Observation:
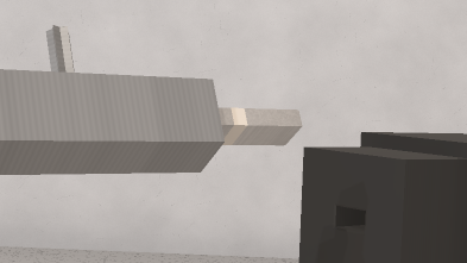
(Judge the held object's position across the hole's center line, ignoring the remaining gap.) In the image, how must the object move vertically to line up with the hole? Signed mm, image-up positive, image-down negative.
-11.4 mm
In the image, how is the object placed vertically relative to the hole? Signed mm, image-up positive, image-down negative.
+11.4 mm
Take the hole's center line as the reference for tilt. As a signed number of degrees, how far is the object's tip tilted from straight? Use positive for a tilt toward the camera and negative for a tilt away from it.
+11.0°
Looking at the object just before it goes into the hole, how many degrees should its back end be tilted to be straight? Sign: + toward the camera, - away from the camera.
+11.0°
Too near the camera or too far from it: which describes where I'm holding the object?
Too near the camera.
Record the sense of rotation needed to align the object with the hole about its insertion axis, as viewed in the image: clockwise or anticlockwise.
clockwise
